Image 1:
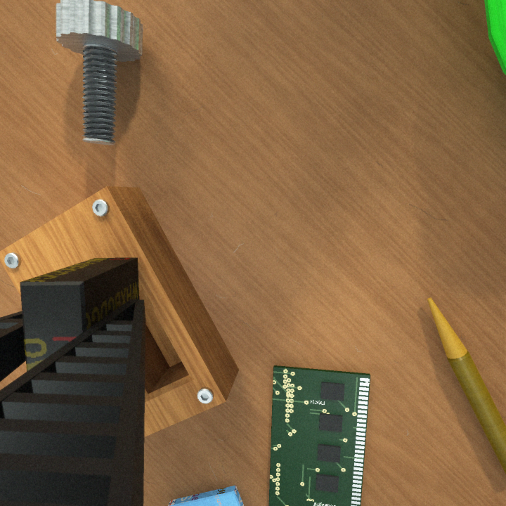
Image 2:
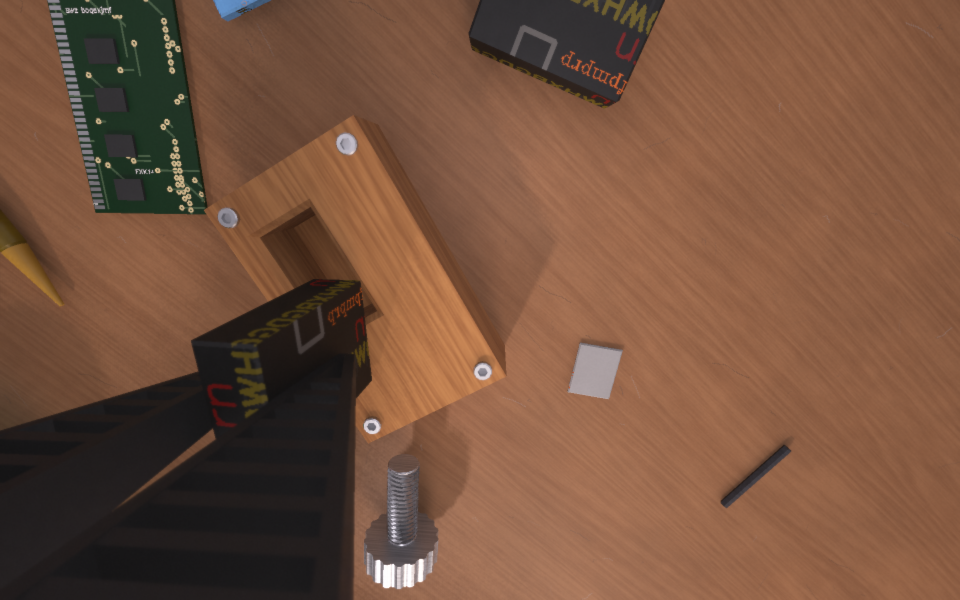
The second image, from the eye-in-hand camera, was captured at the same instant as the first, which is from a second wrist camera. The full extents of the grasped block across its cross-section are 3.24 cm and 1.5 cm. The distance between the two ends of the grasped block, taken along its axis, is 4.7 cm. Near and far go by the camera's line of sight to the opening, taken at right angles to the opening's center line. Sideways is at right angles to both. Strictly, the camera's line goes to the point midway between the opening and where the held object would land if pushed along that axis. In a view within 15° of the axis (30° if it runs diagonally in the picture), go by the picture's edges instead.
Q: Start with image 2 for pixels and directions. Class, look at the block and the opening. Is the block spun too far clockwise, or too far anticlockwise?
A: clockwise

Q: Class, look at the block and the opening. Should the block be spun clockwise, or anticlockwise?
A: anticlockwise

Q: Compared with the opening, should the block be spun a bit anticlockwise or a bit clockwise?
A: anticlockwise

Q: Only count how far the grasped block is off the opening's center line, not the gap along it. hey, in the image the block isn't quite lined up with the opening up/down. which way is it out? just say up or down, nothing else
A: down

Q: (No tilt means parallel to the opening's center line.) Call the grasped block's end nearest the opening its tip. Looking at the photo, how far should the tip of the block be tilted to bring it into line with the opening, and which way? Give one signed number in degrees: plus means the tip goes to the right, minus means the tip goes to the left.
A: -9°

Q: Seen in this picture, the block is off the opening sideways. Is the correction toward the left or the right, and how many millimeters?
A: Toward the left, 7.5 mm

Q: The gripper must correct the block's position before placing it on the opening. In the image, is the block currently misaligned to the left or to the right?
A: To the right

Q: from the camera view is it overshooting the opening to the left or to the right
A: to the right

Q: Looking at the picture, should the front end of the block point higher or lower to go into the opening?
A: lower
